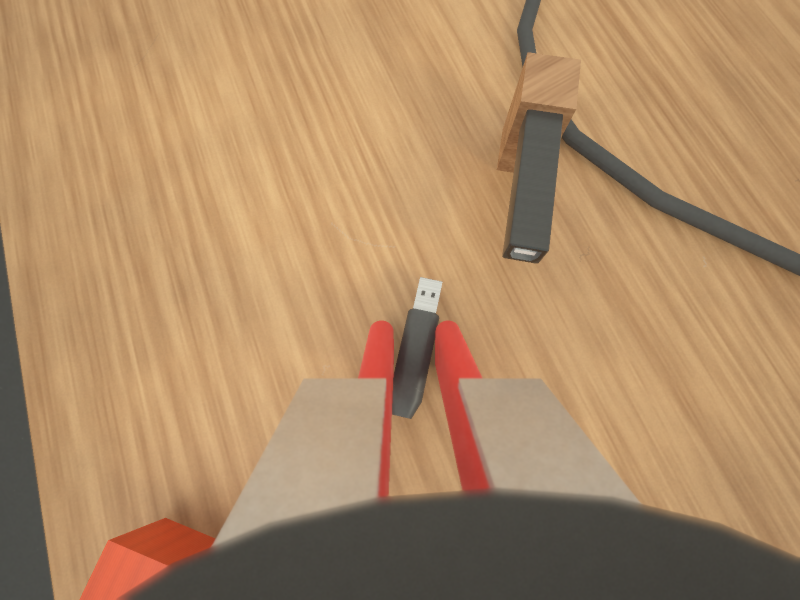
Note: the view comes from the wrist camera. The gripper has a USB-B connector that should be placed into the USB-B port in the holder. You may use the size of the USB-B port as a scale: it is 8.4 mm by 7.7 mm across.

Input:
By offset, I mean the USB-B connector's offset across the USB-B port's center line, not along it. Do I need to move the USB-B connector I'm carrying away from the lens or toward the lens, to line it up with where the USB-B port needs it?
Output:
I need to move it toward the lens.

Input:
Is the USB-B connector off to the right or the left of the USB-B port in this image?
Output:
The left

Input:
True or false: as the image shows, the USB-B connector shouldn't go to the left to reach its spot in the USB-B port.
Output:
True

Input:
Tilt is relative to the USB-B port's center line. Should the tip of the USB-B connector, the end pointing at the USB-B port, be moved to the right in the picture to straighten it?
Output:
No

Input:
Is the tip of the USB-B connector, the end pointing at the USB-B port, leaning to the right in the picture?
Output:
Yes

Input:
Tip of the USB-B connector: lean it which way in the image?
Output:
Left
